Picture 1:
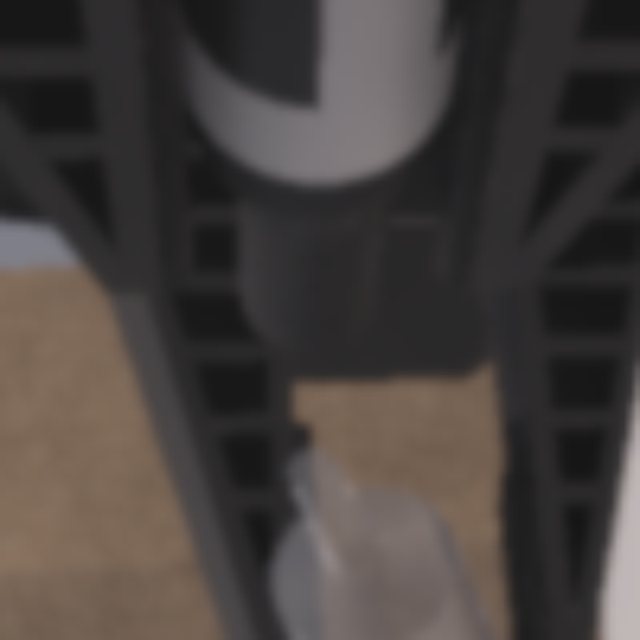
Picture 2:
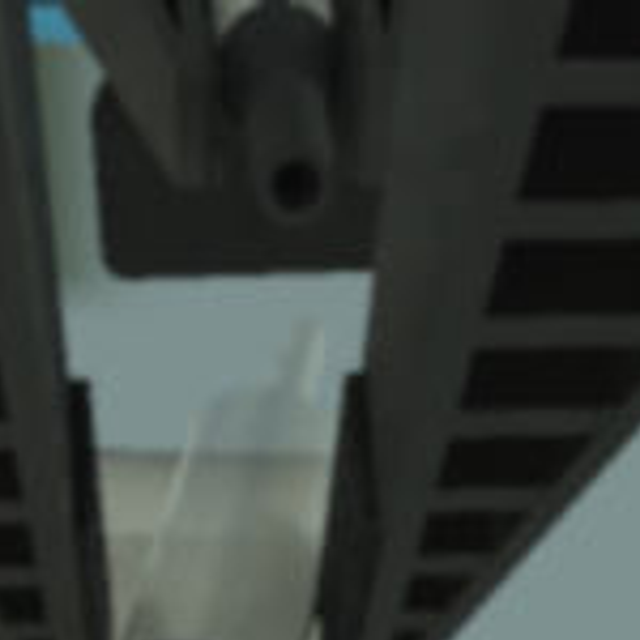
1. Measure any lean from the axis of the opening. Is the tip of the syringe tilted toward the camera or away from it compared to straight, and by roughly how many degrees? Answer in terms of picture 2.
Toward the camera, 5.8°
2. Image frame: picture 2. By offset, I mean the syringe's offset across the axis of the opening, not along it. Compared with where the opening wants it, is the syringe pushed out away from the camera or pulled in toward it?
Pushed out
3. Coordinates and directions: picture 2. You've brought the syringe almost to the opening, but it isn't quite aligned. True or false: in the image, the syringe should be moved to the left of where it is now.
False
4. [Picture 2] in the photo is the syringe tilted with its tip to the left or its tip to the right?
right
